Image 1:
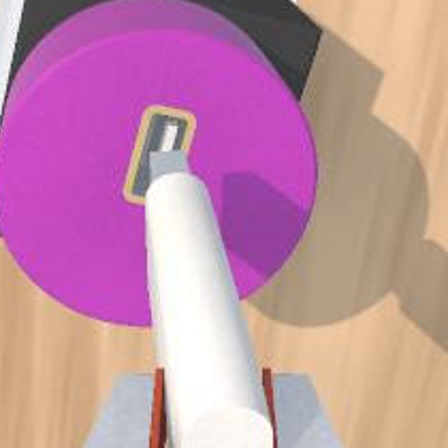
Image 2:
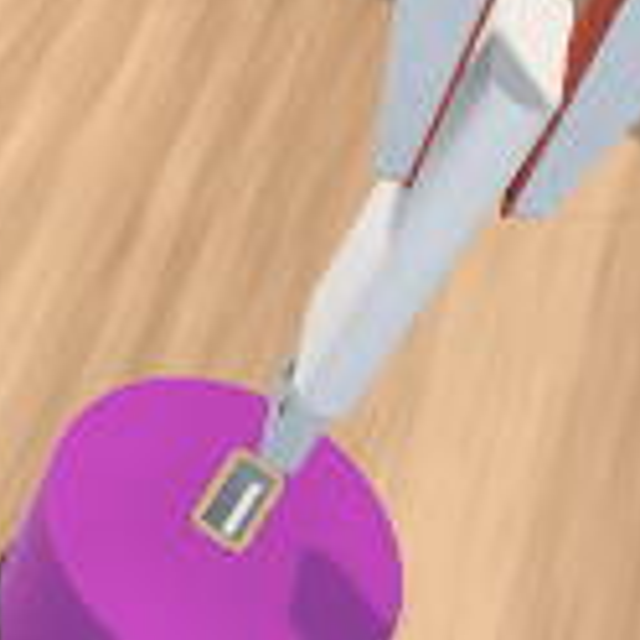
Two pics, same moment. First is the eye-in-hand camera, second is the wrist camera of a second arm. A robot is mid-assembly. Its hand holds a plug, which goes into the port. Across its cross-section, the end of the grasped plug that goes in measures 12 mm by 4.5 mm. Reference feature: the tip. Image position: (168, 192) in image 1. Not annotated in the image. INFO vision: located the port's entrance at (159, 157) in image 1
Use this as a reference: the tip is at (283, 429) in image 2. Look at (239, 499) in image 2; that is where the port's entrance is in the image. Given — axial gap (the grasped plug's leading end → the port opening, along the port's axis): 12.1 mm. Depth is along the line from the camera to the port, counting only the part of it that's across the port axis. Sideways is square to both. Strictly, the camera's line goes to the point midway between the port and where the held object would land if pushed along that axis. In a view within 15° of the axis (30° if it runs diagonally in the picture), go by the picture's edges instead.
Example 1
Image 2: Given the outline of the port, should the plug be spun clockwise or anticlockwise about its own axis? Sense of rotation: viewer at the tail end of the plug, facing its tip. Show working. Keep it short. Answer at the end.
Across its tip, its midline runs from (265, 422) to (301, 436)
Matched to the port, that would run from (267, 418) to (299, 440)
So it's rolled about 16° anticlockwise
Answer: clockwise
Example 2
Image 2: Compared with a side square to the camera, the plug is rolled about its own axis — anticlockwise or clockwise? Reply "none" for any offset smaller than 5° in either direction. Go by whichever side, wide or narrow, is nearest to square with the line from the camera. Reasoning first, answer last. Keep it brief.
Across its tip, its midline runs from (265, 422) to (301, 436)
Square to the camera, that would run from (267, 418) to (299, 440)
So it's rolled about 16° anticlockwise
Answer: anticlockwise
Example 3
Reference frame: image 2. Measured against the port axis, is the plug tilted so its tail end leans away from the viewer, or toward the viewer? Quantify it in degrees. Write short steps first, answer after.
If it were straight, the plug would be seen about 49° from end-on
It's seen about 46° from end-on
Its tail end leans 49 - 46 = 3° toward the viewer, so its tip points away from the viewer
Answer: toward, 3°
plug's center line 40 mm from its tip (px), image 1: (209, 405)
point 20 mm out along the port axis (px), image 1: (174, 221)
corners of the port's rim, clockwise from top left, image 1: (152, 112), (188, 120), (165, 201), (130, 194)
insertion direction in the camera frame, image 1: [-0.15, -0.37, 0.92]
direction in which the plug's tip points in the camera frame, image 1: [-0.14, -0.41, 0.90]
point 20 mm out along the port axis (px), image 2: (314, 381)
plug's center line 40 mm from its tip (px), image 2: (469, 136)
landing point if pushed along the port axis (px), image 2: (239, 498)
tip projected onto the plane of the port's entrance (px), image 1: (159, 156)
